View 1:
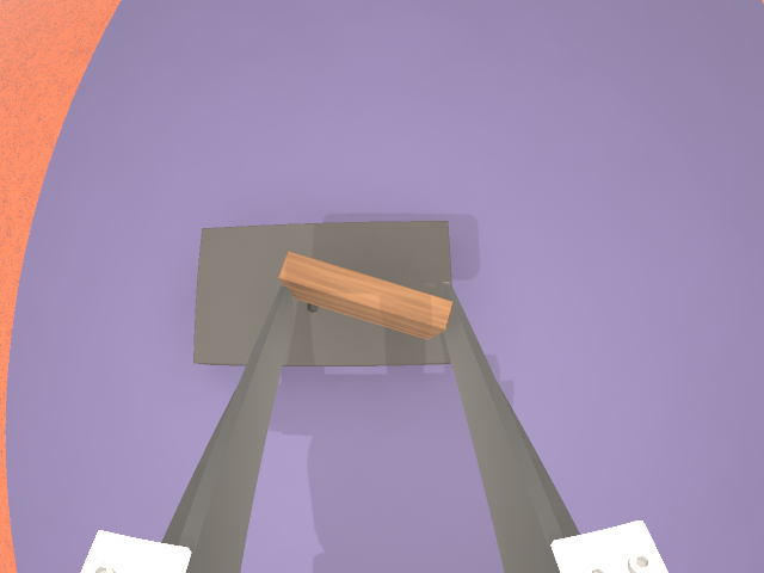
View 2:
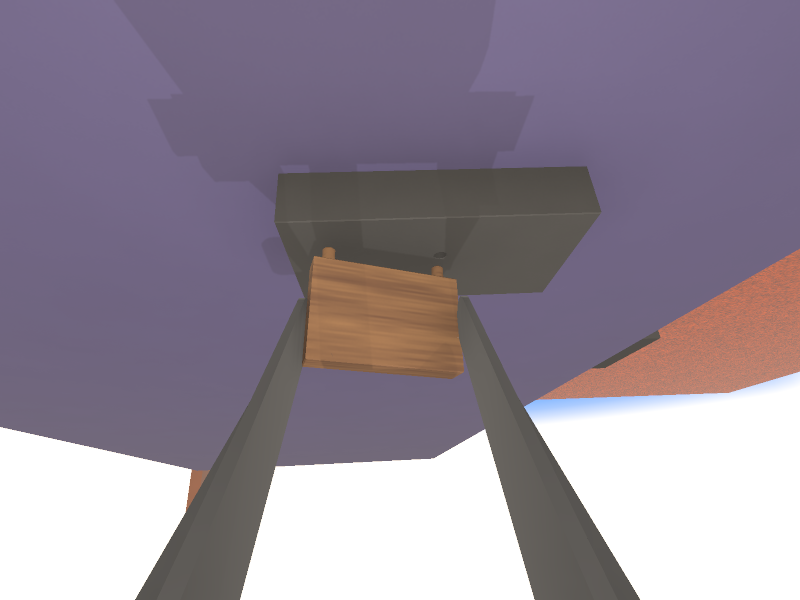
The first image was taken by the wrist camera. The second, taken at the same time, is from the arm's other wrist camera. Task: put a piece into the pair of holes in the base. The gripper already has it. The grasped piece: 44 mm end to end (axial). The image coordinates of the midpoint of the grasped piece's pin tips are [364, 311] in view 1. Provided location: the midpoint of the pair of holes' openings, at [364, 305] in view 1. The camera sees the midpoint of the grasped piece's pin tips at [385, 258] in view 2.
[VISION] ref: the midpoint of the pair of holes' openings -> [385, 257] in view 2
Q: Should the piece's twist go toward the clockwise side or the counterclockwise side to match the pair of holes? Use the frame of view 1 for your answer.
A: counterclockwise

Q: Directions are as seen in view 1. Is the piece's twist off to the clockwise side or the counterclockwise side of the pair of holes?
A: clockwise

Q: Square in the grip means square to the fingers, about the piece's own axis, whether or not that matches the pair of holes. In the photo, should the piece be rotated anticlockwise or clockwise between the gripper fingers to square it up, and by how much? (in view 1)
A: It should be rotated 18° anticlockwise between the fingers.

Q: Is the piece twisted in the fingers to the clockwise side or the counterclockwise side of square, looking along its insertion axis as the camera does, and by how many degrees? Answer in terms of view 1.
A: the clockwise side, 18 degrees

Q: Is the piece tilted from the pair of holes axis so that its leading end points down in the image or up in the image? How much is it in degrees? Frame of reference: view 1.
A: 0 deg

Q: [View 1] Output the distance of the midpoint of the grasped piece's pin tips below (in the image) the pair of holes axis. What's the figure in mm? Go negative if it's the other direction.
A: 2.7

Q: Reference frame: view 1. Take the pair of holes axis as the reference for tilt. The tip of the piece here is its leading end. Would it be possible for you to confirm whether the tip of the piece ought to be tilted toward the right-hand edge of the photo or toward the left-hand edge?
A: It ought to be tilted toward the right-hand edge.
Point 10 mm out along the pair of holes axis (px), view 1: [363, 301]
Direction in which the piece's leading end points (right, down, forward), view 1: [-0.05, 0.21, 0.98]
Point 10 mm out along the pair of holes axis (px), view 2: [386, 280]
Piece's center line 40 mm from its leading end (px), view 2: [385, 359]
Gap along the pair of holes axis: 2.3 mm
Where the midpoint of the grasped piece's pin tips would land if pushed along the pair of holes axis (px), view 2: [385, 253]
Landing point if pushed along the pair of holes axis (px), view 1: [364, 312]
